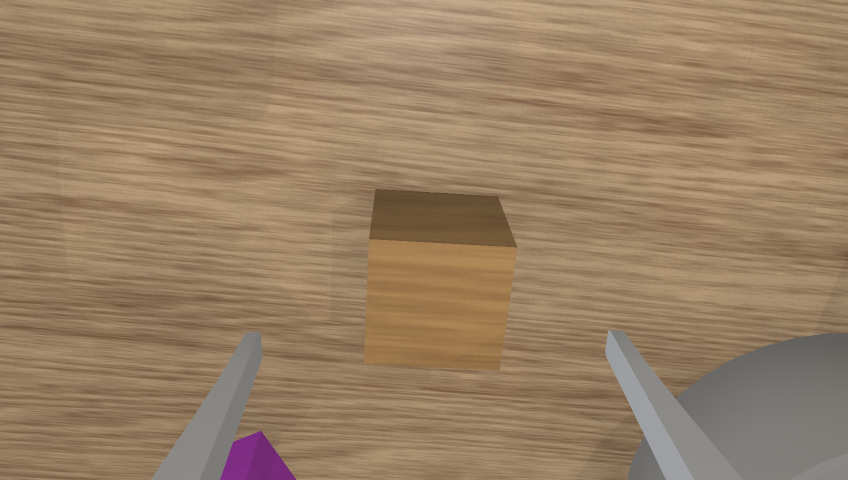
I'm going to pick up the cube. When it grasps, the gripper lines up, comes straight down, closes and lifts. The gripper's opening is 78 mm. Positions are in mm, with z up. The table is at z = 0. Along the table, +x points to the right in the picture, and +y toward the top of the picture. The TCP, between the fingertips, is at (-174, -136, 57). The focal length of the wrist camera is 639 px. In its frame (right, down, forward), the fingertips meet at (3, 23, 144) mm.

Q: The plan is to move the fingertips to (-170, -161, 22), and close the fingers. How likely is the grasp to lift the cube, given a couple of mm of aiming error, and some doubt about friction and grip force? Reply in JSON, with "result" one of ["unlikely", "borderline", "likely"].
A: {"result": "borderline"}

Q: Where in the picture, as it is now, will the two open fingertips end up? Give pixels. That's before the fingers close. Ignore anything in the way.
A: (309, 346) and (576, 344)

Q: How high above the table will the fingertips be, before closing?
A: 22 mm

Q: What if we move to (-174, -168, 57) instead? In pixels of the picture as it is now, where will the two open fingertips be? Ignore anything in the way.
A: (274, 452) and (591, 449)

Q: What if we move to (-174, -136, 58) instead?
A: (261, 343) and (606, 341)
